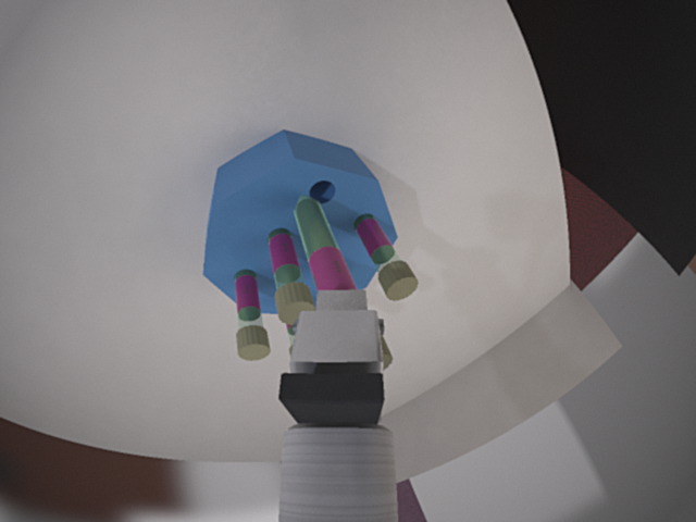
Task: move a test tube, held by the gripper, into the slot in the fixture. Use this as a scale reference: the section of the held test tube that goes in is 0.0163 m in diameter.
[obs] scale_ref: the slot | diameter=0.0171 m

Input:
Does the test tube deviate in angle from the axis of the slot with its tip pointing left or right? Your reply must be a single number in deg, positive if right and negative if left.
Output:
0
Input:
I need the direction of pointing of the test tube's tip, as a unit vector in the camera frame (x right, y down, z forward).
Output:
[-0.31, -0.68, 0.66]
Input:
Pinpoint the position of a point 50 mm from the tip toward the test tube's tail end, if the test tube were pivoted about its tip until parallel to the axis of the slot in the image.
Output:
(321, 249)
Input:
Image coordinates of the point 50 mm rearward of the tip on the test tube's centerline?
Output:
(321, 249)
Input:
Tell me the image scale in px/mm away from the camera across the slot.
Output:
1.3
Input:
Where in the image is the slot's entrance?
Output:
(322, 192)
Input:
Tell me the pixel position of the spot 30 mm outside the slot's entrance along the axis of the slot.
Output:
(335, 219)
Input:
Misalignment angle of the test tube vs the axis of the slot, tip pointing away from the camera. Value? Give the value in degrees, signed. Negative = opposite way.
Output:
0
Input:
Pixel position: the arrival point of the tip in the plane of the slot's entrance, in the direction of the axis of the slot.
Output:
(303, 197)
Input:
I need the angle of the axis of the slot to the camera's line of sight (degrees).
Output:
33°
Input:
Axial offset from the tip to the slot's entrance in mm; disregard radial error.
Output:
0.1 mm
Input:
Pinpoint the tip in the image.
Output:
(303, 197)
